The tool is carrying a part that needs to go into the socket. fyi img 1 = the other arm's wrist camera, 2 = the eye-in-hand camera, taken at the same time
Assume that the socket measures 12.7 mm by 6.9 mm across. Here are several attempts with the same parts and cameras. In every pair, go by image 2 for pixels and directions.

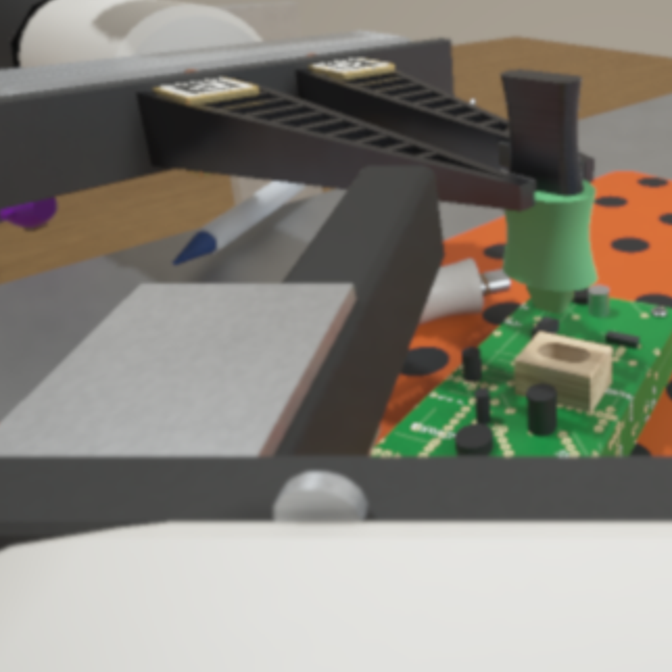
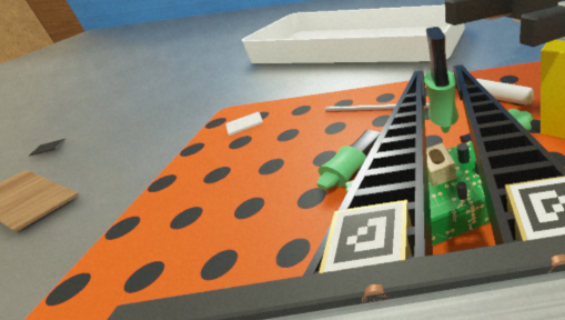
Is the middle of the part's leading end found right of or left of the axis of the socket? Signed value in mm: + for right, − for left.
6.2
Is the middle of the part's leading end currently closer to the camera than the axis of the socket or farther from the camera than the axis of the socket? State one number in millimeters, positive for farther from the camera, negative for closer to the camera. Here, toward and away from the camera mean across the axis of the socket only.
1.5
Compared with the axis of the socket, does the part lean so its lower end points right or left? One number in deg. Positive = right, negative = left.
-2
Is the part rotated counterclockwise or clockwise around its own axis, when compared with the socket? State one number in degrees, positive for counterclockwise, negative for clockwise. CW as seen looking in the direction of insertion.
-8

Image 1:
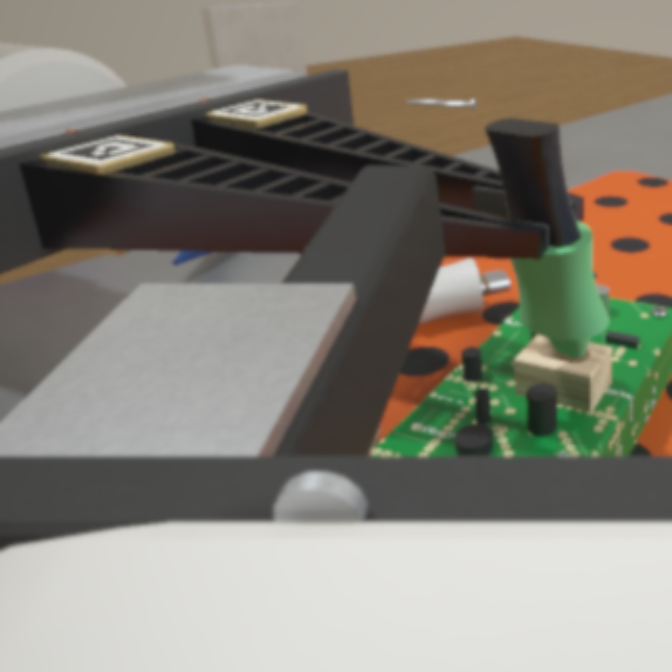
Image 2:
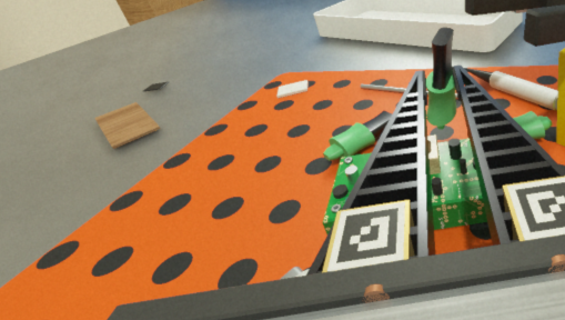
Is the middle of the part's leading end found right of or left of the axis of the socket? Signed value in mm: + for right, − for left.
10.4
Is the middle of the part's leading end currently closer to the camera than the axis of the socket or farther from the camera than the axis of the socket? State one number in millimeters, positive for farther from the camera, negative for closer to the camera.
5.6
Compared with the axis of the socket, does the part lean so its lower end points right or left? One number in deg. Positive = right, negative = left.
-7
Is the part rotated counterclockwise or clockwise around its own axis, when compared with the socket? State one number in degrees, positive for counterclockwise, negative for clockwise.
-20
